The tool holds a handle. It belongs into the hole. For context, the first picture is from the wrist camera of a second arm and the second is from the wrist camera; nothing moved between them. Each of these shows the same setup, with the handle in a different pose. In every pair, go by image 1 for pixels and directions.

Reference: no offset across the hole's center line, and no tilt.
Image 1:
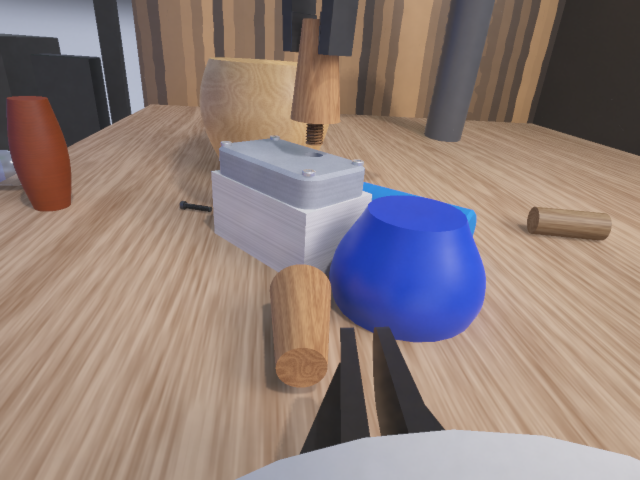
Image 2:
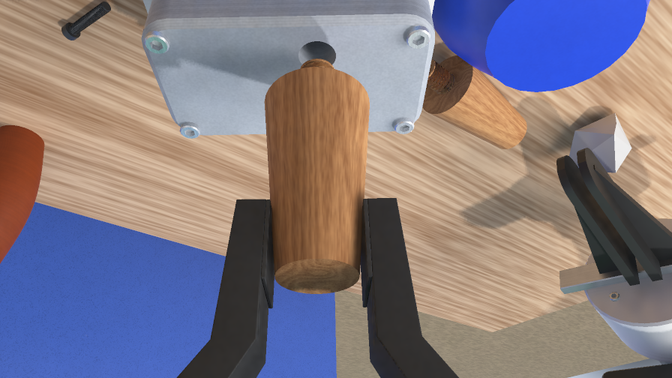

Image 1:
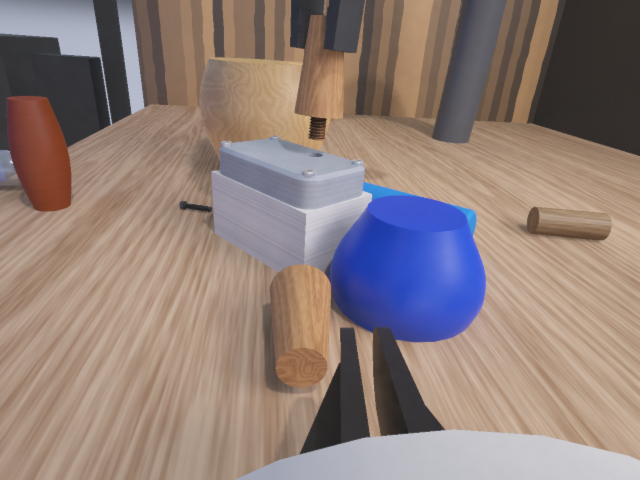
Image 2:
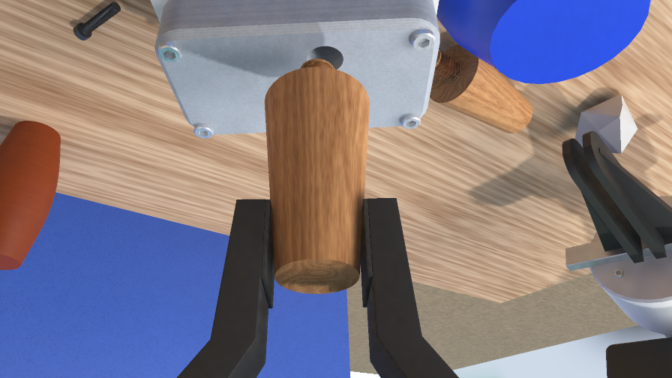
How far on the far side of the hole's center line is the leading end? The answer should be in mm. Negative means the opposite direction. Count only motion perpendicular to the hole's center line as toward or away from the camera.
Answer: +4.1
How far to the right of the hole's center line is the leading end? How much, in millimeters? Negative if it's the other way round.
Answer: +1.2
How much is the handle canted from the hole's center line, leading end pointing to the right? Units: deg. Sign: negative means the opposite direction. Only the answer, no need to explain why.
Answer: -2
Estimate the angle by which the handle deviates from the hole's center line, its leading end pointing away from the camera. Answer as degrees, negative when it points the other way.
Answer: -3
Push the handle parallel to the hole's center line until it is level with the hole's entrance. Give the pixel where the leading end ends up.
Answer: (315, 153)
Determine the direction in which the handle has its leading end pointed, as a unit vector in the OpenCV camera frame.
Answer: [-0.10, 0.92, 0.38]

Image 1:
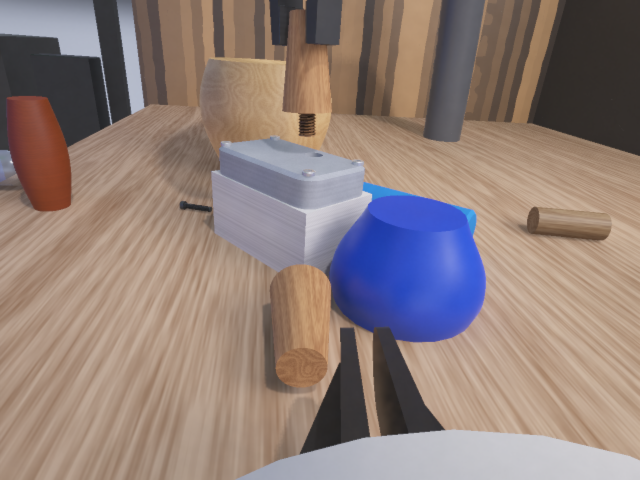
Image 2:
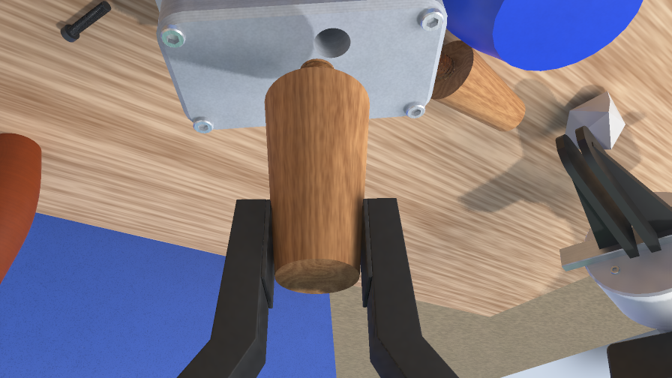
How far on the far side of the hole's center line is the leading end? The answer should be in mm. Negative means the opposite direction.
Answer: +2.8
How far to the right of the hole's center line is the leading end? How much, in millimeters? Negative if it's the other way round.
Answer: -4.1
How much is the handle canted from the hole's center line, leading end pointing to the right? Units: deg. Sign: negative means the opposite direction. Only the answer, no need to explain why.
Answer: +3
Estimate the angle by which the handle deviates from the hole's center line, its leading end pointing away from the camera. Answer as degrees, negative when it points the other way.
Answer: -3
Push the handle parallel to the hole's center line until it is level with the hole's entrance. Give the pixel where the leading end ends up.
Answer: (306, 153)
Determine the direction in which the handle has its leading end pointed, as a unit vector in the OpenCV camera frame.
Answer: [-0.02, 0.92, 0.38]

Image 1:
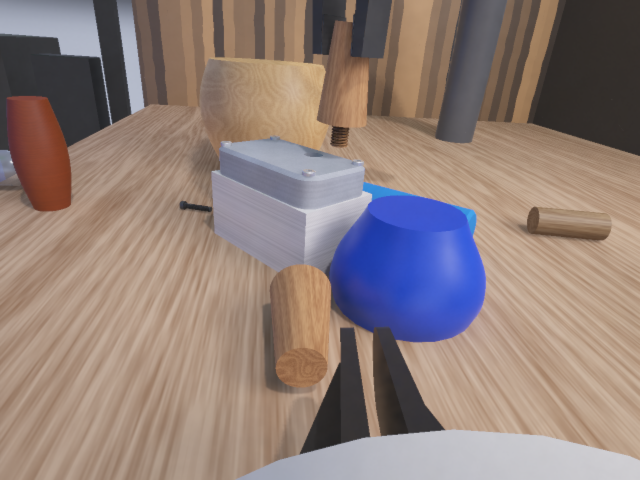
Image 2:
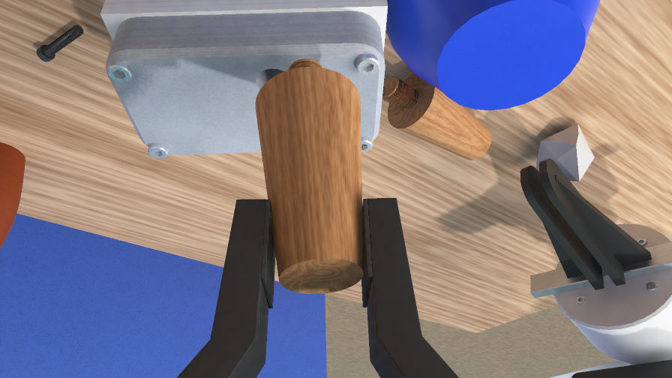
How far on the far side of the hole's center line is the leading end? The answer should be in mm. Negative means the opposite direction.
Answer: 0.0
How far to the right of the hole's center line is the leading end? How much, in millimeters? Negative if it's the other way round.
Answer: +13.7
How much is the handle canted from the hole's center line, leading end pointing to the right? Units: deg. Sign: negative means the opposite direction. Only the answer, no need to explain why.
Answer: -2
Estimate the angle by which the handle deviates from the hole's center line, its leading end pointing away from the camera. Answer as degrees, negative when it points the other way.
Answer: +2
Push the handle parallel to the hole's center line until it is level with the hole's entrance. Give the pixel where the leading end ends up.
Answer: (337, 156)
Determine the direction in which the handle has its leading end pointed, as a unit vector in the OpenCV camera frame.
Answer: [-0.10, 0.88, 0.46]

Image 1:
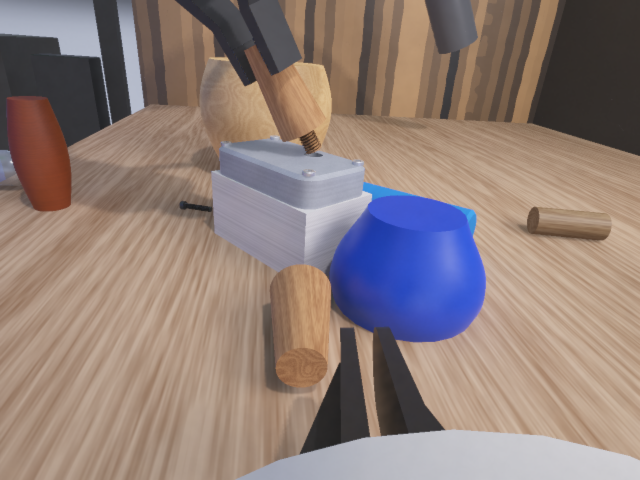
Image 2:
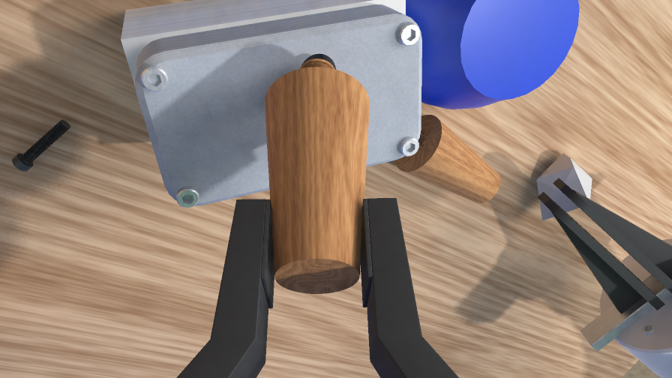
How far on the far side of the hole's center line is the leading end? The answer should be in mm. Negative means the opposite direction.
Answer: +1.4
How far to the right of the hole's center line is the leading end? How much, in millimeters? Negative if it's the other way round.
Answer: +0.3
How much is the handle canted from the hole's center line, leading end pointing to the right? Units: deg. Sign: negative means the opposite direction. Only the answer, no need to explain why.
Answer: +29
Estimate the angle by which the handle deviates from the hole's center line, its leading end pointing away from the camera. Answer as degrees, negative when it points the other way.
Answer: +5
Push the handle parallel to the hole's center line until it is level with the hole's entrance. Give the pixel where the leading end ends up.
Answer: (314, 154)
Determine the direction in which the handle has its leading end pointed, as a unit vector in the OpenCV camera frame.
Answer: [0.43, 0.78, 0.45]

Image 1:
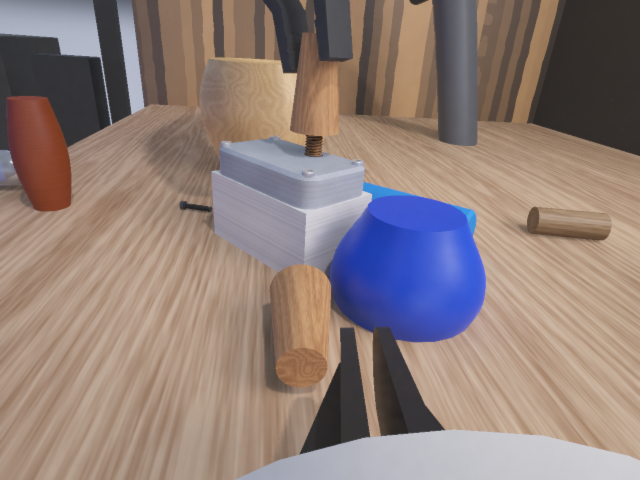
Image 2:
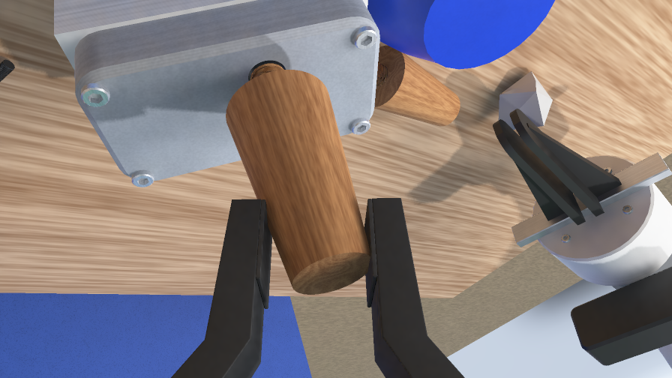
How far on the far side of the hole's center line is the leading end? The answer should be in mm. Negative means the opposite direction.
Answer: -0.1
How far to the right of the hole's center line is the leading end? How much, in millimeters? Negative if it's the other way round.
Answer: -0.2
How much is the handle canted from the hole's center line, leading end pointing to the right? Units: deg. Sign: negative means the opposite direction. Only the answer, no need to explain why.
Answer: 0
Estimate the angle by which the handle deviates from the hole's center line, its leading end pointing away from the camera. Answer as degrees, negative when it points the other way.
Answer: 0
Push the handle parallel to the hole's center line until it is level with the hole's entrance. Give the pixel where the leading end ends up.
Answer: (313, 154)
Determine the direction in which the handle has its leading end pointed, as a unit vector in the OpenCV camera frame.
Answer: [-0.07, 0.90, 0.42]
